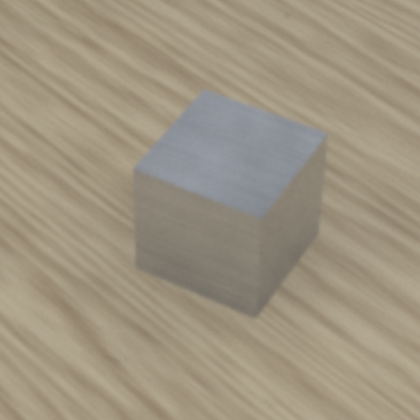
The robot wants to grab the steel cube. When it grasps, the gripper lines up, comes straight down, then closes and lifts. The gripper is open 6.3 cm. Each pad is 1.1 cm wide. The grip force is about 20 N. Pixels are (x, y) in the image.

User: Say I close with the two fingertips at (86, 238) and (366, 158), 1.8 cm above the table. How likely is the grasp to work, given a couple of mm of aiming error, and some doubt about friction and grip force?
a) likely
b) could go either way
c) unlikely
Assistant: a
